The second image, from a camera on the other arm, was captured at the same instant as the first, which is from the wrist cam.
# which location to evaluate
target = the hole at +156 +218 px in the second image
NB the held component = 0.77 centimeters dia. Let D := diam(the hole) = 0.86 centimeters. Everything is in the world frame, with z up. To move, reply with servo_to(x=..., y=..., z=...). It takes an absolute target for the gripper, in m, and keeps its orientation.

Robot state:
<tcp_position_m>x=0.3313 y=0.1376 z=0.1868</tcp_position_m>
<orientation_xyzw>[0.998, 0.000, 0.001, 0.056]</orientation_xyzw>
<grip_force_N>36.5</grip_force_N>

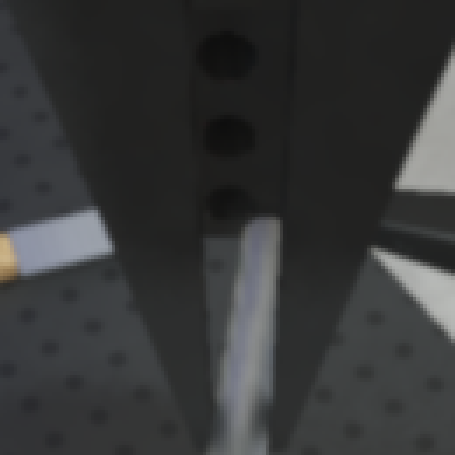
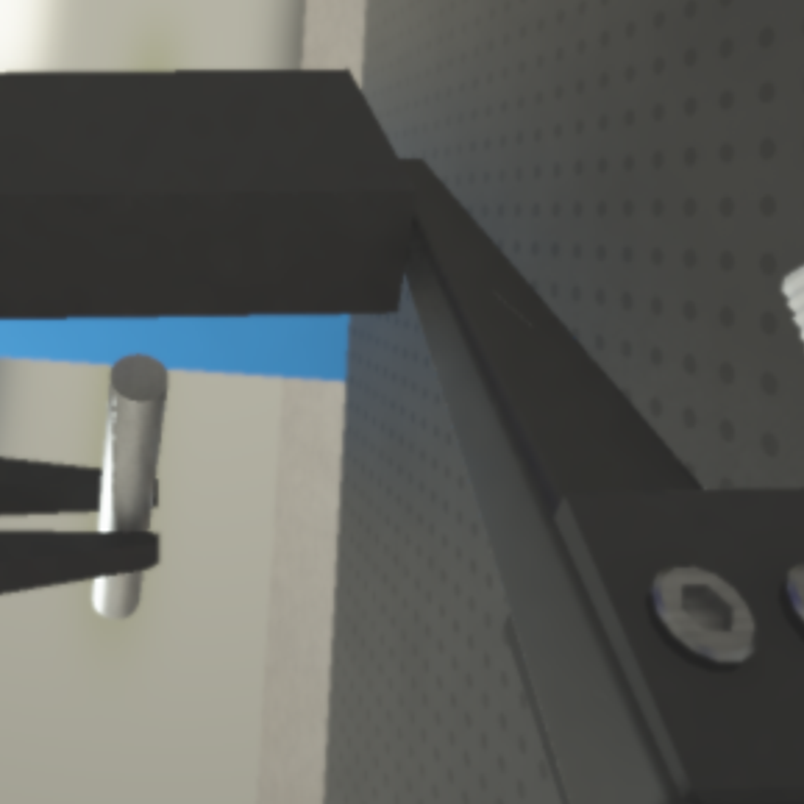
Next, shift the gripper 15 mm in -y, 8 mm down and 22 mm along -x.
servo_to(x=0.3093, y=0.1226, z=0.1788)
